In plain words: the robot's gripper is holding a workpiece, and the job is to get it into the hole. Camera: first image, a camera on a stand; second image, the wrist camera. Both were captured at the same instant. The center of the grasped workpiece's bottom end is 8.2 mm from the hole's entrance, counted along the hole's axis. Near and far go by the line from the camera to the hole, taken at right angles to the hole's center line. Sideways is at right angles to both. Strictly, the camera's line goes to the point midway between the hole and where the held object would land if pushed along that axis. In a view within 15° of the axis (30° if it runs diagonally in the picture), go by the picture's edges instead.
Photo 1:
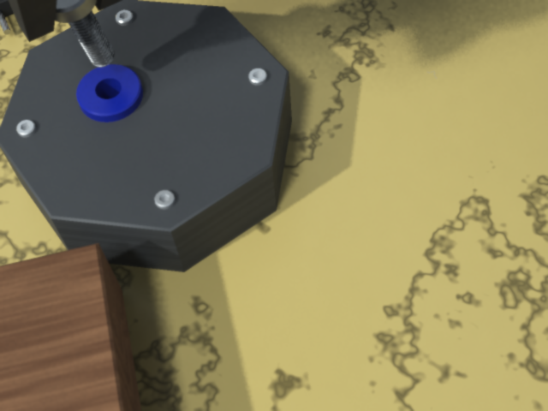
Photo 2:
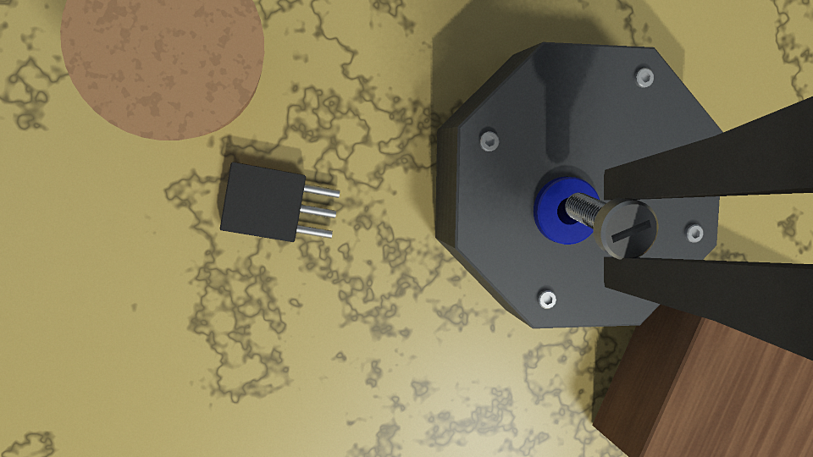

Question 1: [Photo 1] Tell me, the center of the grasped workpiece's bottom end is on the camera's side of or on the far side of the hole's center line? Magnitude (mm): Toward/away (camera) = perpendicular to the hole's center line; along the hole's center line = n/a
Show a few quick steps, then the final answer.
Photo 1: tip at (103, 57), hole at (108, 88)
Photo 2: tip at (577, 205), hole at (570, 211)
Let g be the gap along the axis, d the offset away from photo 1's camera, and s the offset to the right in photo 1
s ≈ 1.3 mm
In photo 1 it looks 7.2 mm out along the axis: 0.65 g + 0.76 d = 7.2
In photo 2 it looks 1.2 mm out along the axis: 0.41 g - 0.91 d + 0.09 s = 1.2
Solving: g = 8.2 mm, d = 2.5 mm
Answer: far side, 2.5 mm

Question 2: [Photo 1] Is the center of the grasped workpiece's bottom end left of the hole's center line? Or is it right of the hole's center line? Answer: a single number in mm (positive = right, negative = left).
1.3
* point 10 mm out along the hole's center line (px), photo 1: (98, 61)
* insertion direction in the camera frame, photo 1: [0.06, 0.51, 0.86]
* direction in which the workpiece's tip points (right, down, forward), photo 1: [0.16, 0.44, 0.89]
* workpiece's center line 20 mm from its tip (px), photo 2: (621, 226)
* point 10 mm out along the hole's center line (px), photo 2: (589, 214)
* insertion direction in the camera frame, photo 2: [-0.18, -0.11, 0.98]
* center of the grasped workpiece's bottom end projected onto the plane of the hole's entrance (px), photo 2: (562, 202)
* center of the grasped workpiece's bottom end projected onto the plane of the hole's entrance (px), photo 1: (110, 79)

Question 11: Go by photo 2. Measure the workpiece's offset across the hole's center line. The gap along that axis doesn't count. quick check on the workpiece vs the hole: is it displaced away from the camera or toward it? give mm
toward the camera, 2.3 mm
